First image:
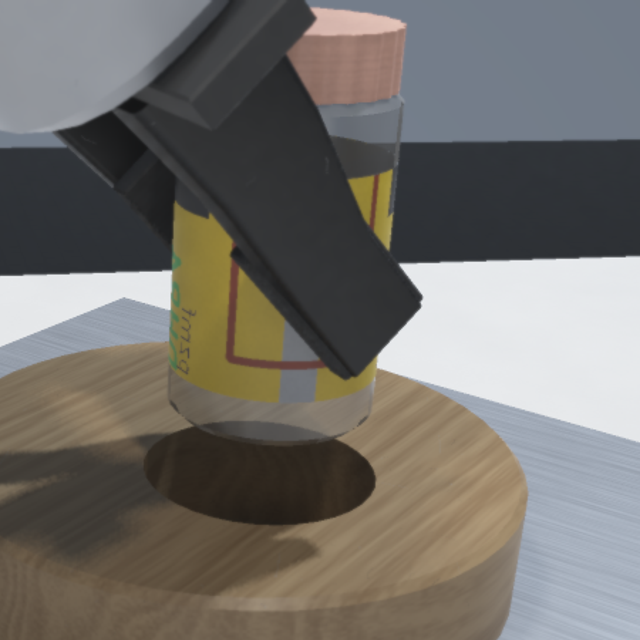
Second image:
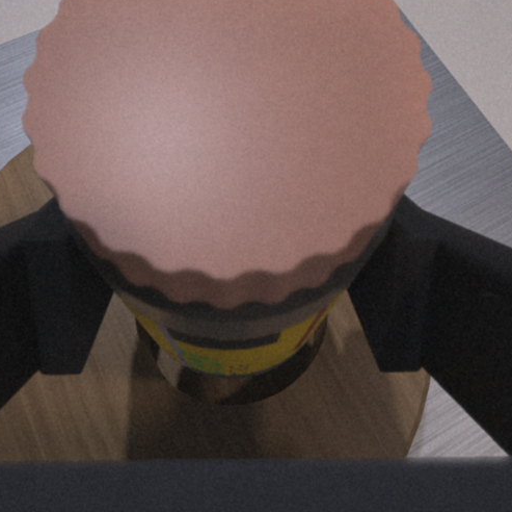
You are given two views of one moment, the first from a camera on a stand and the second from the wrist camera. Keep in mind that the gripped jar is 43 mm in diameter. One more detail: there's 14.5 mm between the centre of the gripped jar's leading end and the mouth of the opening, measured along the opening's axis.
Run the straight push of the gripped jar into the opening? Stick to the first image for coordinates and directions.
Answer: Yes. It's lined up and straight, so push it straight in.
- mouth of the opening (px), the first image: (259,468)
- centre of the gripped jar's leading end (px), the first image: (268,406)
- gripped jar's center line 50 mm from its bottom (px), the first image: (285,172)
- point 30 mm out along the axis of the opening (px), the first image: (268,338)
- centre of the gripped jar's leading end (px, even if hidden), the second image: (231,283)
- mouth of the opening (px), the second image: (231,302)
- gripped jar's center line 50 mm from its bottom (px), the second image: (229,197)
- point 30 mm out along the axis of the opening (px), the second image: (231,270)
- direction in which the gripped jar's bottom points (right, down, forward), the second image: [0.00, 0.37, 0.93]
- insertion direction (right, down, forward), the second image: [-0.01, 0.37, 0.93]
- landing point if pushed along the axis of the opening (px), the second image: (231,298)
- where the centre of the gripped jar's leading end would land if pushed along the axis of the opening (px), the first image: (263,467)
